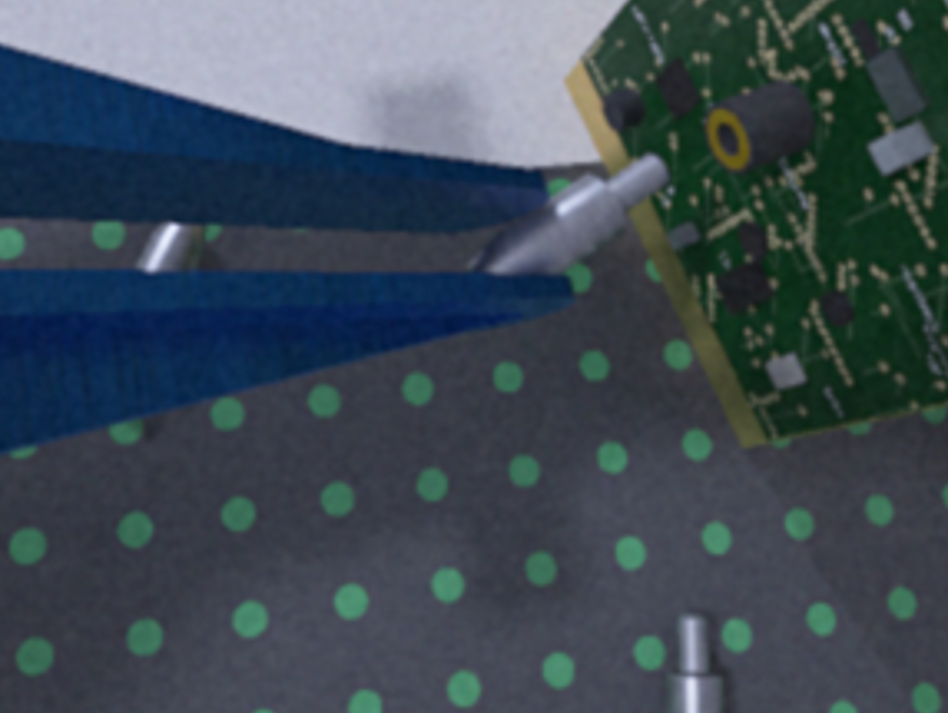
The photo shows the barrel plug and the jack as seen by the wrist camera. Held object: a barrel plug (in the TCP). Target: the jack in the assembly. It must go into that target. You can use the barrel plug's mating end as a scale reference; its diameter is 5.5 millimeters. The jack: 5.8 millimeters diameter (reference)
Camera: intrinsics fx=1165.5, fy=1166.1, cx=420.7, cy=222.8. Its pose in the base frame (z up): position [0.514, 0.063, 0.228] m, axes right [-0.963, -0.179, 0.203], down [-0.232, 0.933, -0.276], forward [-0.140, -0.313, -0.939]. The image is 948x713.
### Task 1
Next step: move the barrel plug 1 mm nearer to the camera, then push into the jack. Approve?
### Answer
No. Swing the barrel plug's rear end 11° toward the top of the picture and 5° nearer to the camera, pivoting on its tip. Then make that move, and slide it straight in.
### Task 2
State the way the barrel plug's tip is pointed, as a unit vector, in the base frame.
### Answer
[-0.70, -0.70, 0.11]
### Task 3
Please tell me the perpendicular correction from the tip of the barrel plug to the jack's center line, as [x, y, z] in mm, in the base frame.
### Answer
[0.0, 0.0, 1.3]
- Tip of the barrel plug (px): [661, 167]
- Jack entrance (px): [728, 139]
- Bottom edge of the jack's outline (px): [734, 156]
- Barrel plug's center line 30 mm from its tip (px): [504, 269]
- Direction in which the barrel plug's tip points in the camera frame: [0.83, -0.52, 0.22]
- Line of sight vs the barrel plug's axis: 66°
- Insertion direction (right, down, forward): [0.89, -0.34, 0.29]
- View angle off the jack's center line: 58°
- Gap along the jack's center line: 12 mm
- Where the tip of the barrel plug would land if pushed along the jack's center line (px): [724, 142]
